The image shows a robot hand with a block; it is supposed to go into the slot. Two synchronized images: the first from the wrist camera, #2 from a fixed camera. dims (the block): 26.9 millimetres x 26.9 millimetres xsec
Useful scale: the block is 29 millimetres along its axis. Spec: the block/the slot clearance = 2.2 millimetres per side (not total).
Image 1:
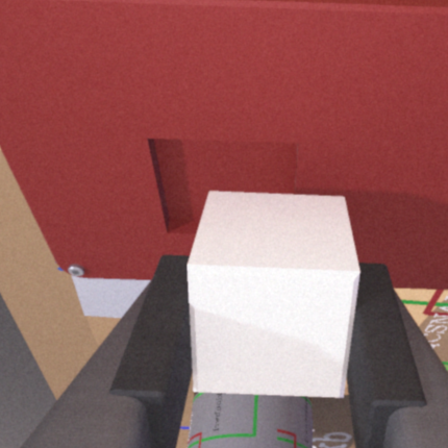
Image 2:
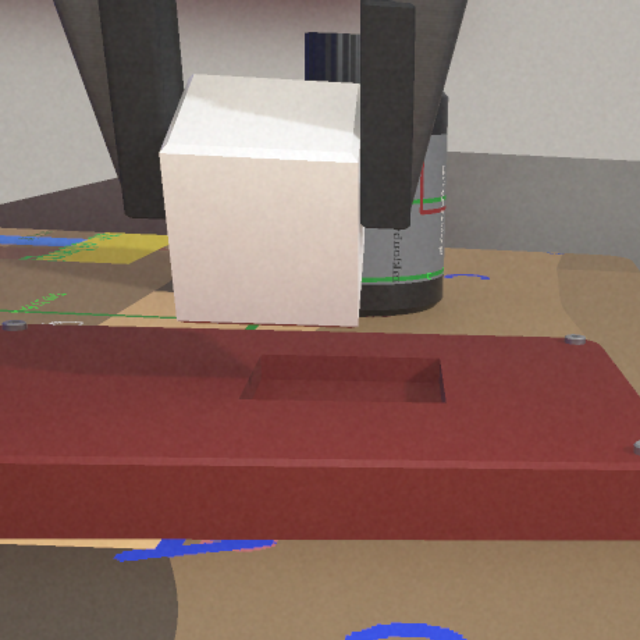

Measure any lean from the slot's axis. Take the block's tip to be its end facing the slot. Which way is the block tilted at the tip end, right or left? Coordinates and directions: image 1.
Right
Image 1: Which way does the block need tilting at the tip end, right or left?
Left
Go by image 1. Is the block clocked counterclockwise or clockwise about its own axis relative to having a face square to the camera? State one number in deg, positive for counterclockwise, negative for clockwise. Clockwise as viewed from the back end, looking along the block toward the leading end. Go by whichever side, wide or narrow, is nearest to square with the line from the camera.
0
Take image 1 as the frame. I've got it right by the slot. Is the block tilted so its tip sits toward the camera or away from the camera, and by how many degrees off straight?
Tip away from the camera, 22°
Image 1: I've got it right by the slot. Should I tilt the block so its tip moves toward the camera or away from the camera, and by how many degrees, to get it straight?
Tip toward the camera, 22°
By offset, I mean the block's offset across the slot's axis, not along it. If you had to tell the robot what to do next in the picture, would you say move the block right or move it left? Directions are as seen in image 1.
I'd say move it left.
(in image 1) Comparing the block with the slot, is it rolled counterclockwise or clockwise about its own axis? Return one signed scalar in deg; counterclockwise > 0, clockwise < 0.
0
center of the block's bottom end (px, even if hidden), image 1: (274, 249)
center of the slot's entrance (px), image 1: (226, 192)
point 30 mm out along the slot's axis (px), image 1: (213, 305)
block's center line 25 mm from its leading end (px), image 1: (271, 323)
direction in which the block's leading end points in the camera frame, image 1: [0.01, -0.48, 0.88]
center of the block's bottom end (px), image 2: (276, 283)
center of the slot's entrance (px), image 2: (347, 377)
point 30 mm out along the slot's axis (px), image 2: (349, 193)
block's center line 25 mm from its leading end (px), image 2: (270, 138)
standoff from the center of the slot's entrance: 15 mm
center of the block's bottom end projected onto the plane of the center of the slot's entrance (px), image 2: (277, 374)
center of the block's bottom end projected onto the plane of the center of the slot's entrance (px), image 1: (276, 196)
